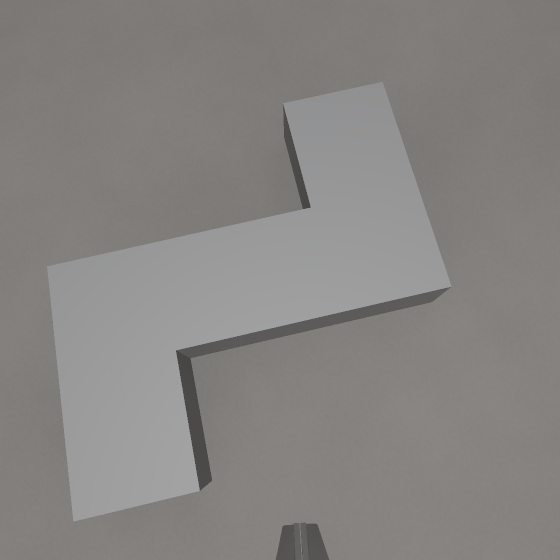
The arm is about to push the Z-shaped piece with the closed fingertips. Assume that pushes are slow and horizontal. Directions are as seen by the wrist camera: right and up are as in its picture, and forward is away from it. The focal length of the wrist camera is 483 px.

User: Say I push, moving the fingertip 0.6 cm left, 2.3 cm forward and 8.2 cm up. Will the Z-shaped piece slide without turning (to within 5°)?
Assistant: No
